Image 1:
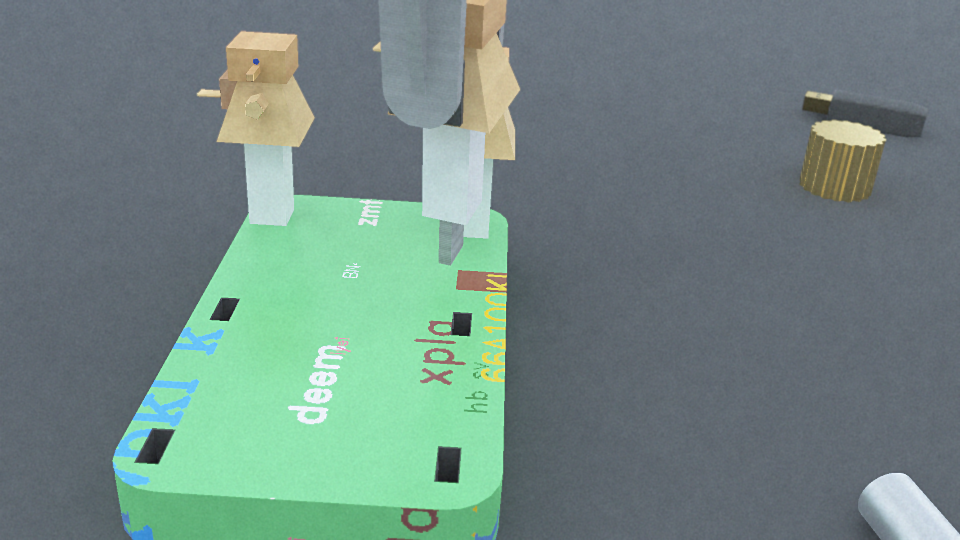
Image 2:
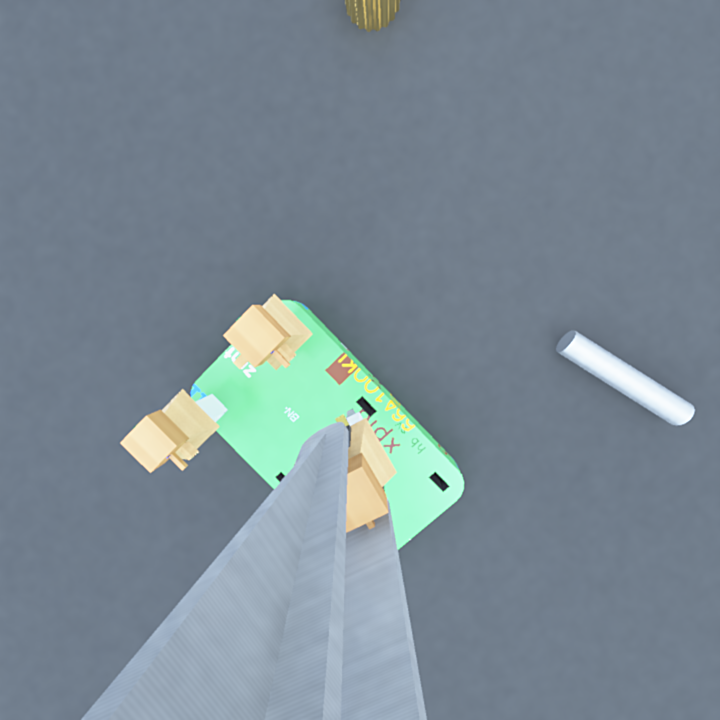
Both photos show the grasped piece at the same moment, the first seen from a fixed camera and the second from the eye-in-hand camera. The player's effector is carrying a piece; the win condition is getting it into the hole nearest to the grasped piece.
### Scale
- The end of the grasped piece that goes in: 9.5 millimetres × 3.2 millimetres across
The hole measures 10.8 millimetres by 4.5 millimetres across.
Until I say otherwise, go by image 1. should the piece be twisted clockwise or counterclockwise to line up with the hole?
counterclockwise

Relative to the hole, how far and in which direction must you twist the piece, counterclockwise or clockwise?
Twist it 16° counterclockwise.

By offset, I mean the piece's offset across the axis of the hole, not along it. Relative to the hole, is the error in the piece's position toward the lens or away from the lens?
Away from the lens

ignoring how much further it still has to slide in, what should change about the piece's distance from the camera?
make it closer

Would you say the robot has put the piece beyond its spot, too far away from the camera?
Yes

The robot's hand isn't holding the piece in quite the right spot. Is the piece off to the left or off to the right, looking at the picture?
It's off to the left.

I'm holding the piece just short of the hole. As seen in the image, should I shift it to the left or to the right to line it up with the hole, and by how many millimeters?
To the right, 3.5 mm

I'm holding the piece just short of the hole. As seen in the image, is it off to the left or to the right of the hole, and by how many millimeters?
To the left, 3.5 mm

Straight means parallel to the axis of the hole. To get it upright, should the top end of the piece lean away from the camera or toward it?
away
